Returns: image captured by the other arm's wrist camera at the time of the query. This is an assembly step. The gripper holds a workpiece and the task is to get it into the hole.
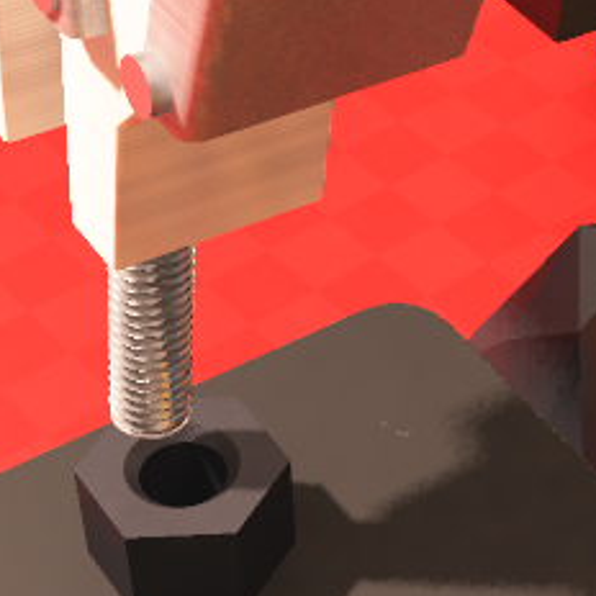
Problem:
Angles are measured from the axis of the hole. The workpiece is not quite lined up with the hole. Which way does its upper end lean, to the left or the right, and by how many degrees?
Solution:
To the right, 5.9°
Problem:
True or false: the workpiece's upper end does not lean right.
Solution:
false
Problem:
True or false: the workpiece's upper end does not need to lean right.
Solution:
true
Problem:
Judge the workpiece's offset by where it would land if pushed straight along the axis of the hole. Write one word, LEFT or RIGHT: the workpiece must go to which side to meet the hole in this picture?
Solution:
RIGHT
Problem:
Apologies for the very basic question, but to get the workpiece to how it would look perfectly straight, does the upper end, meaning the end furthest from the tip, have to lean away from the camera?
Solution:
No
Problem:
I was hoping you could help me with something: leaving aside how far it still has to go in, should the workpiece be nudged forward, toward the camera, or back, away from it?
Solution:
forward
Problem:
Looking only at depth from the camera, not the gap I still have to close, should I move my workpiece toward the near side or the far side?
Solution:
Toward the near side.
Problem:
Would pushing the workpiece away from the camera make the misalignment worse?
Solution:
Yes
